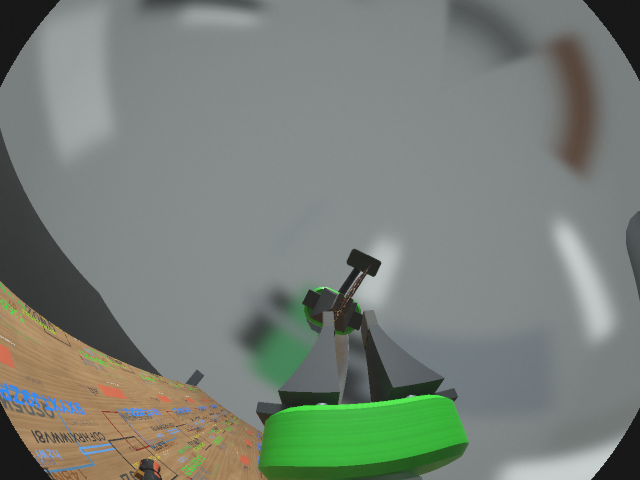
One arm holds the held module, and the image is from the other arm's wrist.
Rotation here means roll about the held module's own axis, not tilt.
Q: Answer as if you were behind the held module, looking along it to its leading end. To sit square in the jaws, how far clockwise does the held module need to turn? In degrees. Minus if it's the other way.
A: 9

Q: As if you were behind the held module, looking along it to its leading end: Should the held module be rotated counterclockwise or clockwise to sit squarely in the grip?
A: clockwise

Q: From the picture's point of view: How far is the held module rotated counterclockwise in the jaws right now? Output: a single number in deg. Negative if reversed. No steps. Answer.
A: -9

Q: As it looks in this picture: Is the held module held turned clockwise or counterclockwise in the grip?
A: clockwise
